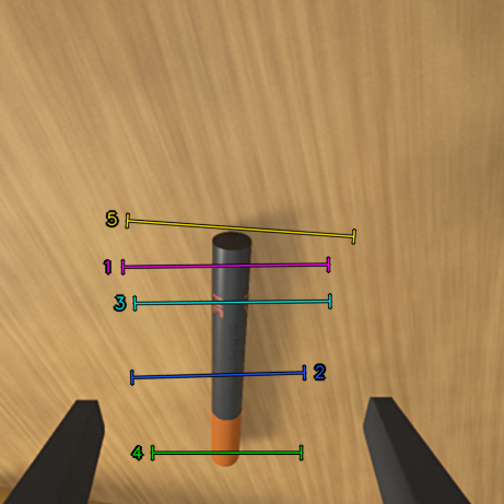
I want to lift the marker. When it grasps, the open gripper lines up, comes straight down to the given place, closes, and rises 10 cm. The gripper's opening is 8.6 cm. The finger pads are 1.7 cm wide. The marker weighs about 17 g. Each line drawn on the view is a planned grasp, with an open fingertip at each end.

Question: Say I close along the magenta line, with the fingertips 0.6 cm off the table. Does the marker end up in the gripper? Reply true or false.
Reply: true
